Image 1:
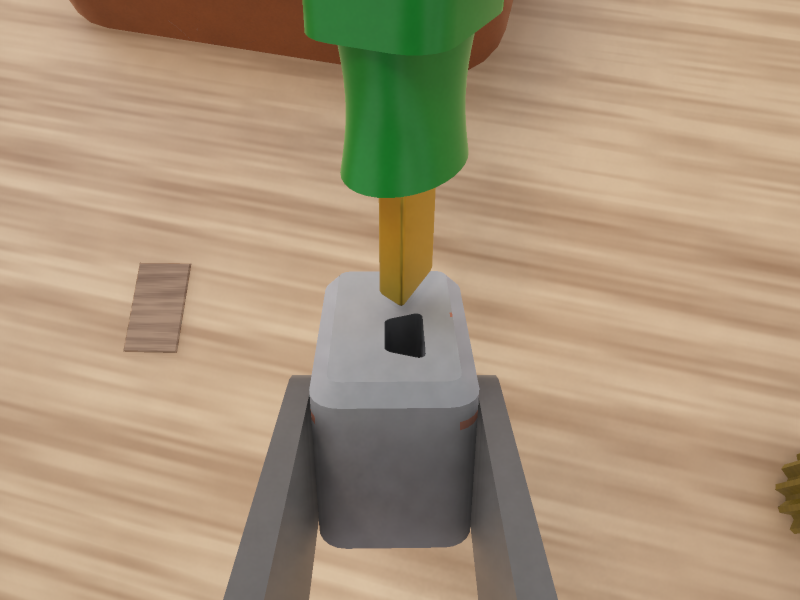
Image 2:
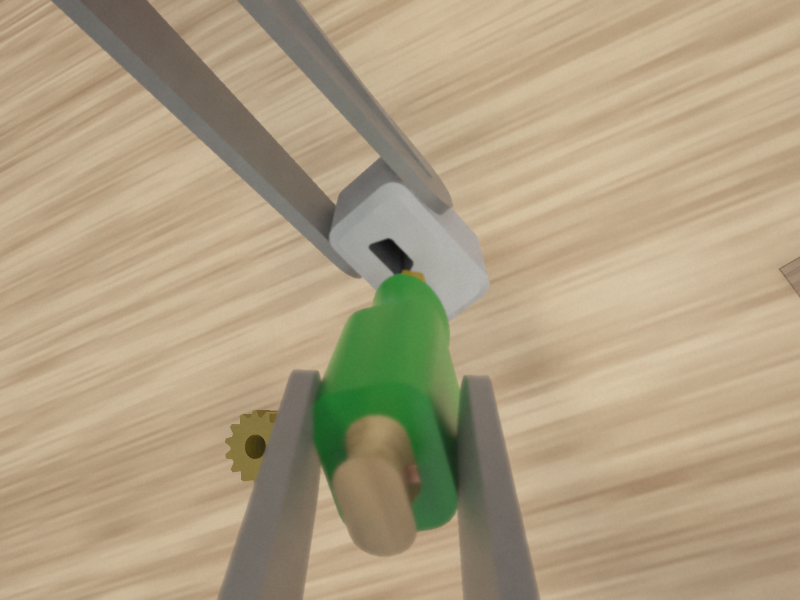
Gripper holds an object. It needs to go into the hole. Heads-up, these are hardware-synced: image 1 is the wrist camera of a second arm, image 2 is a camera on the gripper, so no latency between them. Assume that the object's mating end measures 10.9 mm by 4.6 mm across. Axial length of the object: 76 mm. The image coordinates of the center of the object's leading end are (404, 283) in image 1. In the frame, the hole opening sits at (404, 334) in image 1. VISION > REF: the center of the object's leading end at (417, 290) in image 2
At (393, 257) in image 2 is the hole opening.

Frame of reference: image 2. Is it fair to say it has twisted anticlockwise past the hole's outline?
No

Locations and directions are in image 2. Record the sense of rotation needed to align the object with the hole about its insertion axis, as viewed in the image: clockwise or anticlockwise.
anticlockwise

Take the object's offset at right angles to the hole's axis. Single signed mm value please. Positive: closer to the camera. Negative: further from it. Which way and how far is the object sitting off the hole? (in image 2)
-7

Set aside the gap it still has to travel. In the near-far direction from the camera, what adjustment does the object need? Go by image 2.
Move it nearer the camera.

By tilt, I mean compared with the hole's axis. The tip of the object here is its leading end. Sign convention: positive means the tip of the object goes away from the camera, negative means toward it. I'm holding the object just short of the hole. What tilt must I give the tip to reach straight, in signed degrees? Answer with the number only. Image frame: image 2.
-6

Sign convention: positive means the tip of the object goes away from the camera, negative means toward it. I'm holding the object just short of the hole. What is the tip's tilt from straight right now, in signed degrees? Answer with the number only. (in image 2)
6

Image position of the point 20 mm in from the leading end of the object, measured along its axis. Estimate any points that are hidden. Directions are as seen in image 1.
(406, 157)

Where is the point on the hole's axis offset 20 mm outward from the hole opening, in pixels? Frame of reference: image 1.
(404, 197)

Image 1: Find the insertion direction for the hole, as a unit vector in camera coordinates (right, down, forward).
[0.00, 0.88, 0.48]

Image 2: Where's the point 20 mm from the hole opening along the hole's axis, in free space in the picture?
(393, 298)

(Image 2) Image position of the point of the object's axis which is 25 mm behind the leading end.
(408, 337)

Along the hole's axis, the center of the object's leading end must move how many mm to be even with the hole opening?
4 mm

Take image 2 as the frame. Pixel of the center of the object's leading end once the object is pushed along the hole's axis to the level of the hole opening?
(417, 282)

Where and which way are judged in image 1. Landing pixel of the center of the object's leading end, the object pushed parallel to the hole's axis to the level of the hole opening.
(404, 305)

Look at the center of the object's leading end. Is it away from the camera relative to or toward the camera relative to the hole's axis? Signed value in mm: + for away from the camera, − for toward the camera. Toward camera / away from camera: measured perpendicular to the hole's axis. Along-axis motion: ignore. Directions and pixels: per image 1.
8

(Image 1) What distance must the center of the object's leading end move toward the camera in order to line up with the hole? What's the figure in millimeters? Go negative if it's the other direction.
8

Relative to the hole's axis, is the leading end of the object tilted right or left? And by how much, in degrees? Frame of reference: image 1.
1° left
